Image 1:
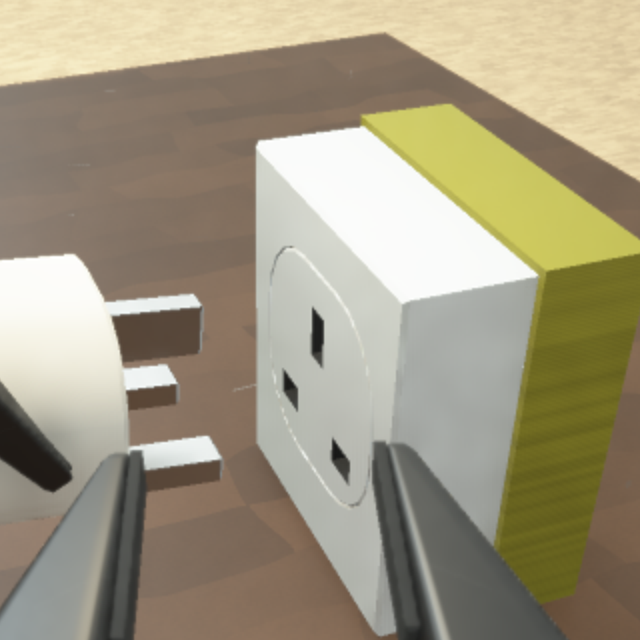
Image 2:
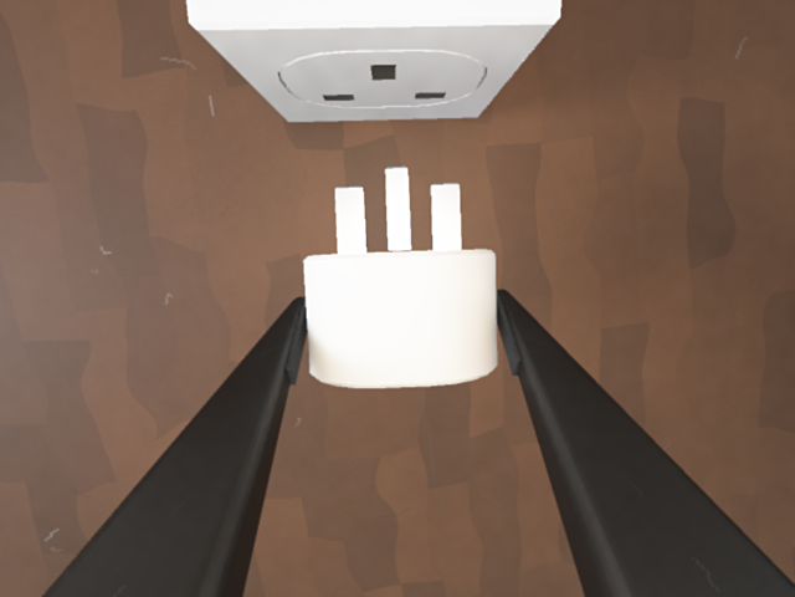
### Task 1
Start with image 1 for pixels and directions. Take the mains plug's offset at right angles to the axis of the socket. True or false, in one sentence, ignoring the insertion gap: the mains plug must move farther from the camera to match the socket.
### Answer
True, it must move farther from the camera.

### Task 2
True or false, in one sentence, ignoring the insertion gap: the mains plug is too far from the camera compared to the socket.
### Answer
False, it is not too far from the camera.

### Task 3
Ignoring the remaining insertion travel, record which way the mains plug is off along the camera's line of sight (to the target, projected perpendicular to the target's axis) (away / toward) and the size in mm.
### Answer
Toward, 6 mm

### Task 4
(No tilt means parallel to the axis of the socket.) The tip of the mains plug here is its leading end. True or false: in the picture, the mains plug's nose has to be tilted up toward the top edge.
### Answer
True

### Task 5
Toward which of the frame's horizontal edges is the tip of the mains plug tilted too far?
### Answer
Toward the bottom edge

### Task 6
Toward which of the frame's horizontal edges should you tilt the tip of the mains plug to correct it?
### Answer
Toward the top edge

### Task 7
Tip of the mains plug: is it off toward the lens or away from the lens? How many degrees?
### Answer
Away from the lens, 3°

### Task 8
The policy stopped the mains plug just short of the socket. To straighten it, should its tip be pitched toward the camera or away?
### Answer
Its tip should be pitched toward the camera.

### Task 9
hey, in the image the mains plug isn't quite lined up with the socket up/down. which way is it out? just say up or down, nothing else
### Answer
up

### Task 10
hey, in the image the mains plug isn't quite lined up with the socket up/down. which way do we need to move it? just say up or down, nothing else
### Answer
down
